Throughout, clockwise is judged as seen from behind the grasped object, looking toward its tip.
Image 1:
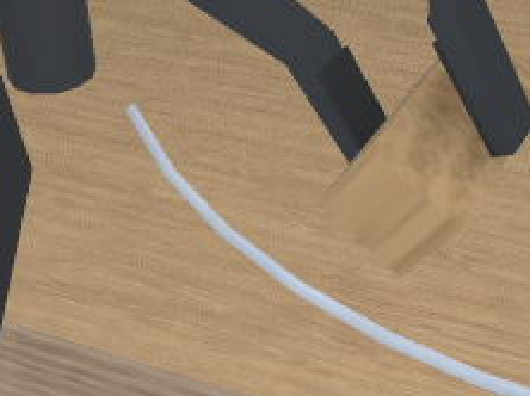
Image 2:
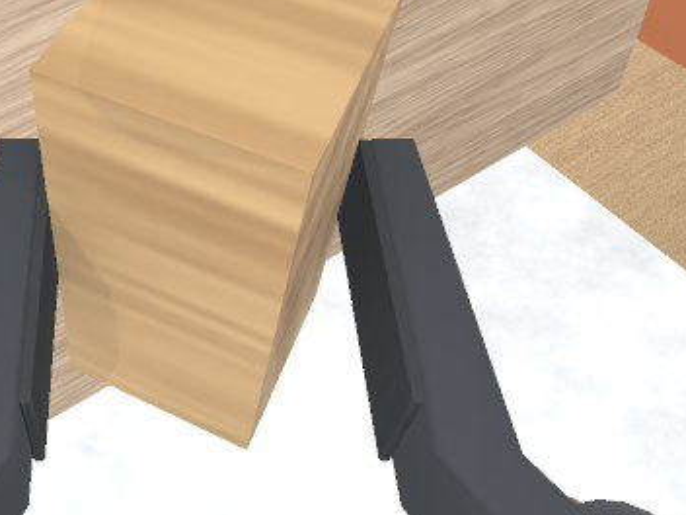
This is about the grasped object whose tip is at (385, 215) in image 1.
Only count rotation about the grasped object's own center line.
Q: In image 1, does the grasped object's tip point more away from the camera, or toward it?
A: toward
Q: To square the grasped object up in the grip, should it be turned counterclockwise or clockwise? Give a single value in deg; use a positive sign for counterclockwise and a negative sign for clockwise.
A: 26.8
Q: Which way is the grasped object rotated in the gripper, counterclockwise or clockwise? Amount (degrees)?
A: clockwise, 26.8°
